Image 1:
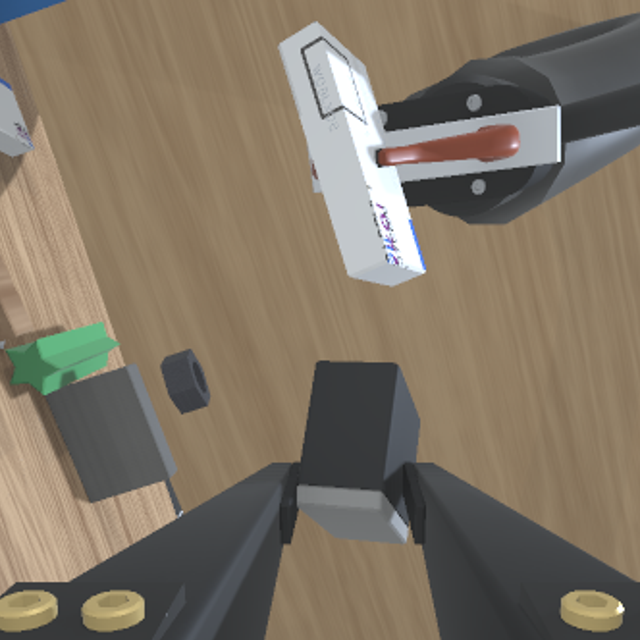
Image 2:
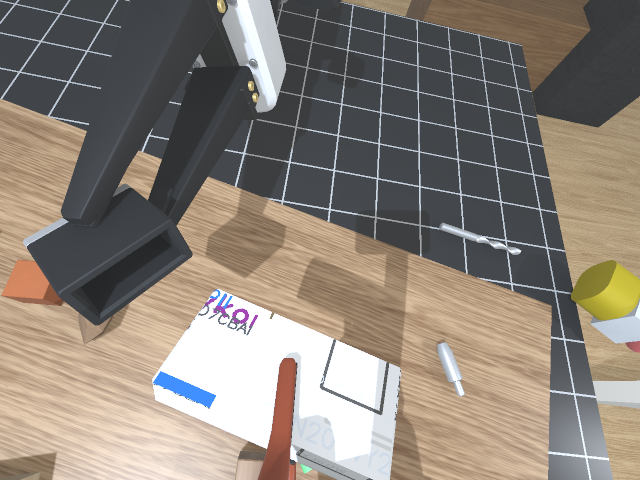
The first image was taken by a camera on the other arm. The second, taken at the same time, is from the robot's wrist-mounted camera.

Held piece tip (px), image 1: (390, 275)
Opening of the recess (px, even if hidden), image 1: (372, 393)
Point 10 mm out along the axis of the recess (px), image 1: (377, 357)
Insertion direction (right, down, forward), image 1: [-0.13, 0.96, -0.25]
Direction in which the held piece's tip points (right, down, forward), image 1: [0.30, 0.95, 0.05]
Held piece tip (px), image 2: (186, 338)
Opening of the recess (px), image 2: (135, 272)
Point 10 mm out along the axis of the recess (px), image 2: (149, 287)
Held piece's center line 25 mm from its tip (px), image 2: (266, 374)
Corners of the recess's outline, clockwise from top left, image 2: (75, 293), (167, 231), (183, 255), (101, 315)
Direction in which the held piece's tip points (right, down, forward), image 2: [-0.92, -0.39, 0.01]
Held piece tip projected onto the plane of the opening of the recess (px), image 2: (129, 276)
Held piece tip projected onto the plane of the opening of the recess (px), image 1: (374, 396)
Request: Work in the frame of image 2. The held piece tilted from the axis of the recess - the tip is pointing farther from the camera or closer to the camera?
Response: Closer
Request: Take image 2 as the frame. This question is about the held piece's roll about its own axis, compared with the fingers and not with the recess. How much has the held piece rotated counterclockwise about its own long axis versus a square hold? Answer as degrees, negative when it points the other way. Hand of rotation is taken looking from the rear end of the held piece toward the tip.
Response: -0.3
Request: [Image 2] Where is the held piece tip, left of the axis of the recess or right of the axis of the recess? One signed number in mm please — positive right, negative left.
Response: -2.1
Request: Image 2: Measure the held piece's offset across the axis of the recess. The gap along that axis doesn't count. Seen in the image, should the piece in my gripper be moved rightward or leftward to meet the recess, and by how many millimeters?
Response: Rightward, 2.1 mm
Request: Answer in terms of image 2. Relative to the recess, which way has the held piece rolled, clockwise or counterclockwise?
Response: Clockwise
